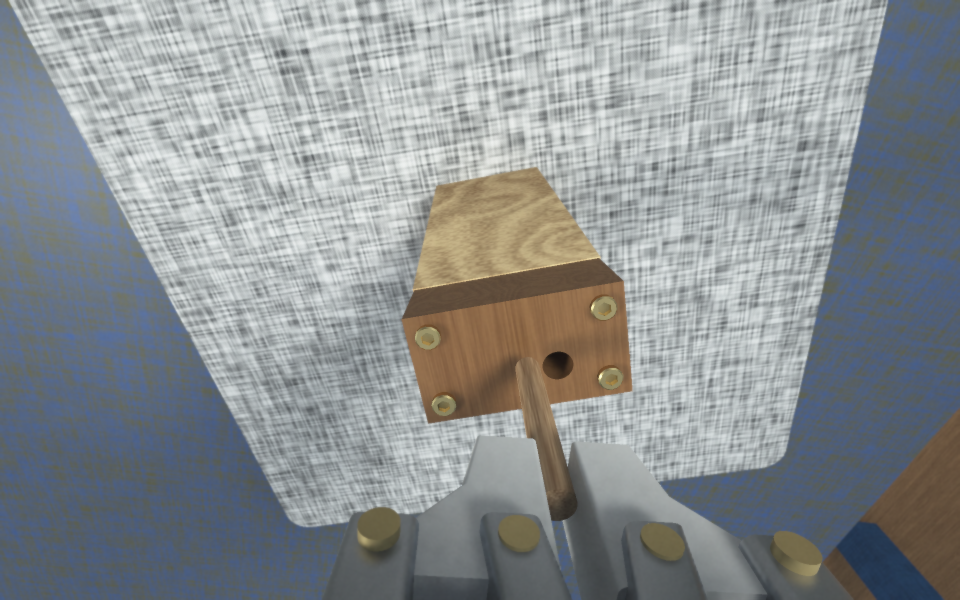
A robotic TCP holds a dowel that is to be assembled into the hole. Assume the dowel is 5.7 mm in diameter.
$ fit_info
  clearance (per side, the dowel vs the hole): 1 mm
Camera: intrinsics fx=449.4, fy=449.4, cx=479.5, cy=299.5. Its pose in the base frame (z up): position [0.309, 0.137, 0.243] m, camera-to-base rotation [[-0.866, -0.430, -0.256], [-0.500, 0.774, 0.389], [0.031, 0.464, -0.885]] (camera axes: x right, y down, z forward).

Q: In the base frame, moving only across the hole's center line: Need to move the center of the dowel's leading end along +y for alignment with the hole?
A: No

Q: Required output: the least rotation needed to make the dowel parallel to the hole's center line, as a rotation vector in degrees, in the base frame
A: [-1, -1, 0]

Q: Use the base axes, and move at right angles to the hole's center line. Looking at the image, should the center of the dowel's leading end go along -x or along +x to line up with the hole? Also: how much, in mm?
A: -x, 8.5 mm

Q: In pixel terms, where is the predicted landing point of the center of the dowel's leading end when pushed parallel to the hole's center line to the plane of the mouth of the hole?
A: [524, 356]

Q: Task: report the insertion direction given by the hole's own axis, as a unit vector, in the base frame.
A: [-0.10, 0.12, -0.99]

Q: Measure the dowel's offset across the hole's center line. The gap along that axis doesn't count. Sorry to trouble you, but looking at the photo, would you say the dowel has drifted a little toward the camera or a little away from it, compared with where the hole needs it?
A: toward

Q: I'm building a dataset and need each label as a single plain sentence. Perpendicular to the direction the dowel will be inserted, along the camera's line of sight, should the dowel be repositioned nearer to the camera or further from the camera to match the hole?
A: It should be repositioned further from the camera.

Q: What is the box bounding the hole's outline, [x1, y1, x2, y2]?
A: [542, 351, 573, 379]

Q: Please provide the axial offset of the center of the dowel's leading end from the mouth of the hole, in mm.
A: 6.2 mm

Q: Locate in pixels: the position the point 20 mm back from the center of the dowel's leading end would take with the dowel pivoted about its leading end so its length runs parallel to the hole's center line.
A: [538, 416]

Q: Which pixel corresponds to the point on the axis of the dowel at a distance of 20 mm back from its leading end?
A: [537, 415]

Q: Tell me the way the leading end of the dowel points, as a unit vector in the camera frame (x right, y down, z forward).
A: [0.00, -0.31, 0.95]

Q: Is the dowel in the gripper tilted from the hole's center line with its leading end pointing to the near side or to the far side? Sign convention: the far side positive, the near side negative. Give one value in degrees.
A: 1

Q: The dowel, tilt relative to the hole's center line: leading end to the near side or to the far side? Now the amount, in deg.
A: Far side, 1 degree

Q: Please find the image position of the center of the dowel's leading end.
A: [527, 368]

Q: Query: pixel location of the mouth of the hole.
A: [557, 365]
